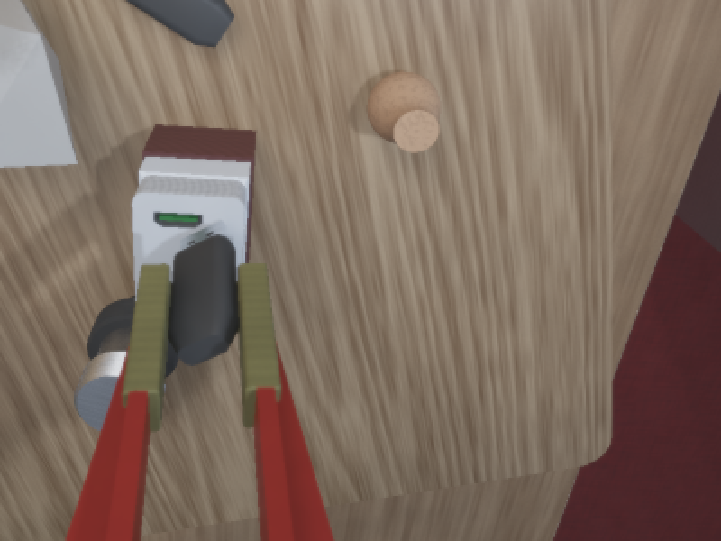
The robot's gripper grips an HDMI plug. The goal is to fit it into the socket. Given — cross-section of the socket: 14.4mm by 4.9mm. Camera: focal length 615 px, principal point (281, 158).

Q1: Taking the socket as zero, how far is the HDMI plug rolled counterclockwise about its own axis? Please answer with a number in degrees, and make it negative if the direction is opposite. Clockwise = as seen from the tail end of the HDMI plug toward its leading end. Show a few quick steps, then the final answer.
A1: Across its leading end, its midline runs from (184, 244) to (225, 224)
Matched to the socket, that would run from (181, 234) to (228, 234)
So it's rolled about 31° counterclockwise
Answer: 31

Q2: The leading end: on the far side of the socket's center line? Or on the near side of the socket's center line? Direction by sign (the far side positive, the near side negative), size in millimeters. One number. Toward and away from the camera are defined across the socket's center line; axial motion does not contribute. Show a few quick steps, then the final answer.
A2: Leading end at (205, 234), socket at (177, 220)
Gap along the axis ≈ 0.6 mm
Pushed straight in, it lands at (205, 233)
Its miss has a component of 6.7 px to the far side
Scale that way ≈ 2.9 px/mm
Offset = 6.7 / 2.9 = 2.3 mm
Answer: 2.3

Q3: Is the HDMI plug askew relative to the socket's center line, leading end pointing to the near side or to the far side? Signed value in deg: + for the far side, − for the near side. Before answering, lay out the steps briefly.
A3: If it were straight, the HDMI plug would be seen about 32° from end-on
It's seen about 38° from end-on
Its tail end leans 38 - 32 = 6° to the far side, so its leading end points to the near side
Answer: -6
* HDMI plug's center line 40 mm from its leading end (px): (203, 337)
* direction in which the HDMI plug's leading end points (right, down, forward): [-0.10, -0.51, 0.85]
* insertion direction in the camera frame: [-0.01, -0.42, 0.91]
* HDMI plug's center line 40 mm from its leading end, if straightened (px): (187, 323)
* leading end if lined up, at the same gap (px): (177, 221)
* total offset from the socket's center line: 9.0 mm
